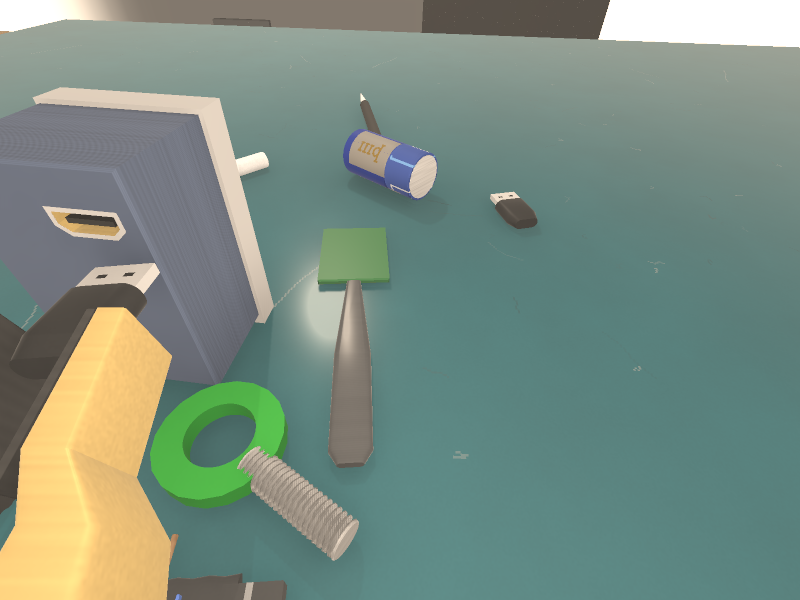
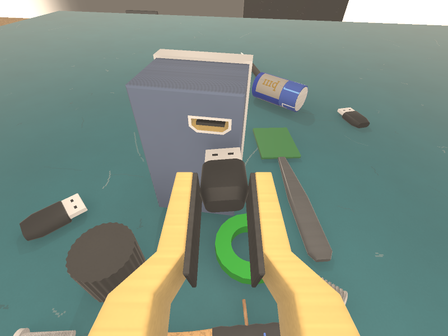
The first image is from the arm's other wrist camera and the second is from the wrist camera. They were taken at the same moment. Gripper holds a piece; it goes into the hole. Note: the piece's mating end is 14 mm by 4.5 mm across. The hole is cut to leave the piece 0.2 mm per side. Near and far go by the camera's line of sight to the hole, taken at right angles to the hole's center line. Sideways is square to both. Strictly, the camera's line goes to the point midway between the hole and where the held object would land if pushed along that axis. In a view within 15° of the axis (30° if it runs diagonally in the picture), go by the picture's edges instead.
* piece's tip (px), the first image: (130, 272)
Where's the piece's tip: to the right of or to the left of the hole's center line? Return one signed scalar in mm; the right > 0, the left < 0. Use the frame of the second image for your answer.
8.0
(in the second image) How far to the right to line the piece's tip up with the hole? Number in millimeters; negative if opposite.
-8.0
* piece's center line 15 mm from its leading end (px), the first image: (92, 315)
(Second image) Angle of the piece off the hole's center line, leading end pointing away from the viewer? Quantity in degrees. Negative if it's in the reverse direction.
5.1
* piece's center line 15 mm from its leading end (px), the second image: (223, 176)
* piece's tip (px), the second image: (223, 152)
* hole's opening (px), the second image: (209, 125)
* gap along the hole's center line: 1.7 mm
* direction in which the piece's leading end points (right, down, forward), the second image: [-0.02, -0.63, 0.77]
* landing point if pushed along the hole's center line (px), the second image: (223, 150)
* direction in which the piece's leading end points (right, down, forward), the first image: [-0.02, -0.63, 0.77]
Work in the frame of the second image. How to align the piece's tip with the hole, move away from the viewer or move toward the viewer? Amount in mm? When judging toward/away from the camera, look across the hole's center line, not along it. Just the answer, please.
9.9 mm toward
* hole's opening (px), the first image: (87, 224)
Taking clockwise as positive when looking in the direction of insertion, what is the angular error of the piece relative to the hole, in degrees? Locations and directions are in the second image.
-6.2°
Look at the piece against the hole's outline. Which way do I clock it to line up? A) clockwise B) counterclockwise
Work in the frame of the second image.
A
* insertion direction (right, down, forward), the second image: [0.13, -0.67, 0.73]
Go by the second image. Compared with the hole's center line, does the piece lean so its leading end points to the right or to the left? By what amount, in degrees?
7.4° left
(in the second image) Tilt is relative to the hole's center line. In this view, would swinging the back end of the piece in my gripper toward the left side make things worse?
No
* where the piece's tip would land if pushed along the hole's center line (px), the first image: (134, 268)
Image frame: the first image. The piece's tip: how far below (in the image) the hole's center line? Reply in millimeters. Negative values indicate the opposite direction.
12.5
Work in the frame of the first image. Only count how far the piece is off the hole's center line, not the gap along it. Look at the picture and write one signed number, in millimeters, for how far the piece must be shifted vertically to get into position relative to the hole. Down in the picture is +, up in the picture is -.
-12.5 mm
